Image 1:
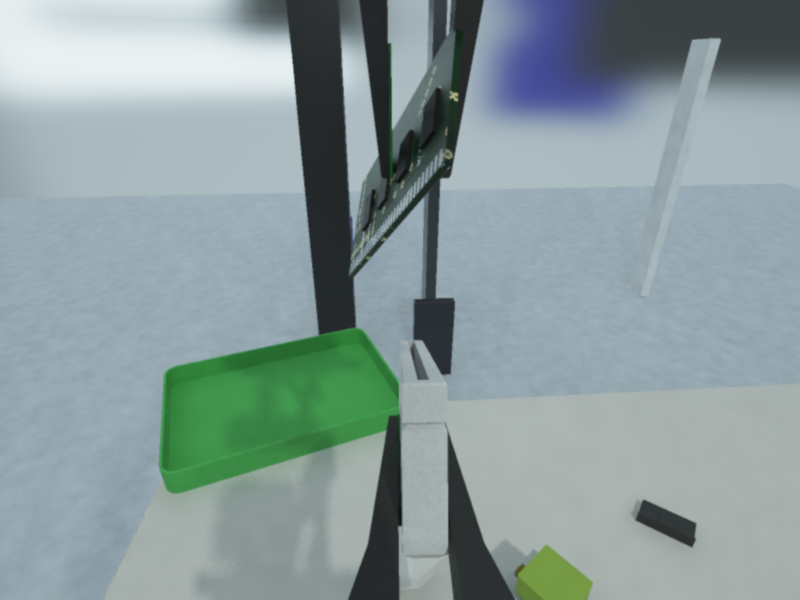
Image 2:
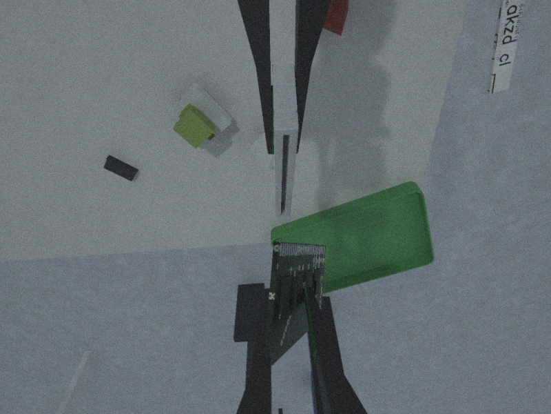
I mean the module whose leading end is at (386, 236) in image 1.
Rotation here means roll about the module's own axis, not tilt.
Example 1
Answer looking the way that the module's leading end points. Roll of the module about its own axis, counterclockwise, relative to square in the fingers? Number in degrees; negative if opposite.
21

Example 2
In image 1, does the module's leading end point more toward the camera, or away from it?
toward

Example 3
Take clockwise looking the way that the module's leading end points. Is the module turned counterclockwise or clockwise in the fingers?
counterclockwise
